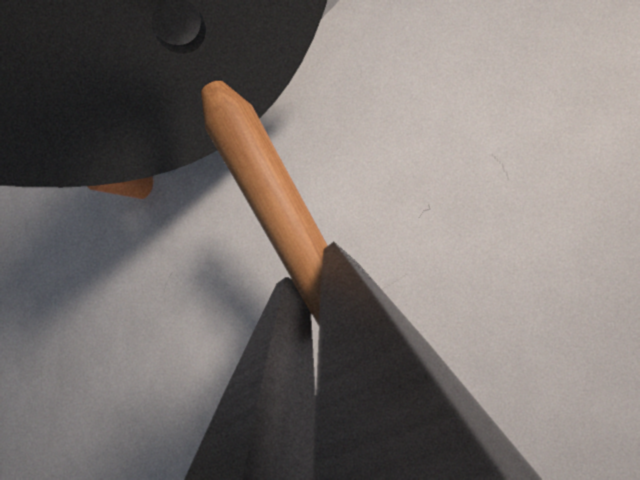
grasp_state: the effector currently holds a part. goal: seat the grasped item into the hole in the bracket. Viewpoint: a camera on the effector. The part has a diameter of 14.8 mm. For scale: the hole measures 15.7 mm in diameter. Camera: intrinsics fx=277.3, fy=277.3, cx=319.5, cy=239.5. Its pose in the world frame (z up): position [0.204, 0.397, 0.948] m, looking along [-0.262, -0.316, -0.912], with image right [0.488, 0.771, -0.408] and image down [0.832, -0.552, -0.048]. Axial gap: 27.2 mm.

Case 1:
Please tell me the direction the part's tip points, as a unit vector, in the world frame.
[-0.92, 0.16, 0.36]

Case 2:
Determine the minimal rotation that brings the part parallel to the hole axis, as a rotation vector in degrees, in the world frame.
[0, -21, 9]

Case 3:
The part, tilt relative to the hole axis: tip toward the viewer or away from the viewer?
toward

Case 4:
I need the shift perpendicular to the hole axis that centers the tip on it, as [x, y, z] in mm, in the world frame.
[0.0, 0.3, -0.2]
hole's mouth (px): [180, 28]
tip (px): [213, 89]
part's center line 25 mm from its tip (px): [257, 169]
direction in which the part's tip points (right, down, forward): [-0.47, -0.87, -0.13]
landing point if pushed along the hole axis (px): [179, 28]
